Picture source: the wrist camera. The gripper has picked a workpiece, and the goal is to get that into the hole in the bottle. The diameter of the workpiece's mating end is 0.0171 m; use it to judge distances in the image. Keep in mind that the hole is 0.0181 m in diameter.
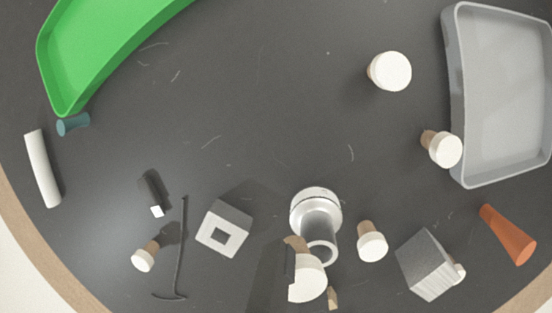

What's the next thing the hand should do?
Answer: Tilt the workpiece's back end 10° left and 4° away from the camera, pivoting on its tip. Shift the workpiece 15 mm right and 13 mm away from the camera. Then slide it straight in.
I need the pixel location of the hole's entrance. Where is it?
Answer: [318, 254]
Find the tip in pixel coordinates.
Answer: [293, 245]
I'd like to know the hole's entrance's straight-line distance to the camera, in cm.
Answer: 15.0 cm
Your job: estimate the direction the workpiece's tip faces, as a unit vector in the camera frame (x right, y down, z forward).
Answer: [-0.07, -0.29, 0.95]
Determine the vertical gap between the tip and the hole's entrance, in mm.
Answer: 5
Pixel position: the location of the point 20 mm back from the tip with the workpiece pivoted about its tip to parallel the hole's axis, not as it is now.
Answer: [291, 270]
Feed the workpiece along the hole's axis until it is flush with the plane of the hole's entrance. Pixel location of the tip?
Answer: [293, 239]
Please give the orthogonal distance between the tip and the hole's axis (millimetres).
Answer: 20
